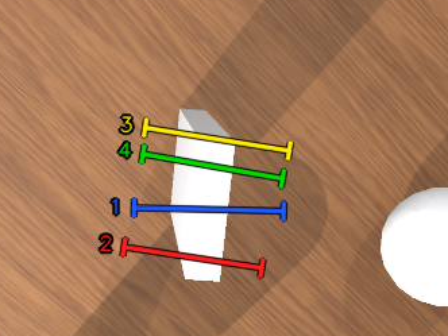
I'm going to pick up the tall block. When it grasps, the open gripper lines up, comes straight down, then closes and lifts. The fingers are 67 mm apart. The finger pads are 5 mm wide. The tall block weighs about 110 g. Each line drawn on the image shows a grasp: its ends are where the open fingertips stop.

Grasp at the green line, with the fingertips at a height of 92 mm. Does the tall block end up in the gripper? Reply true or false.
true
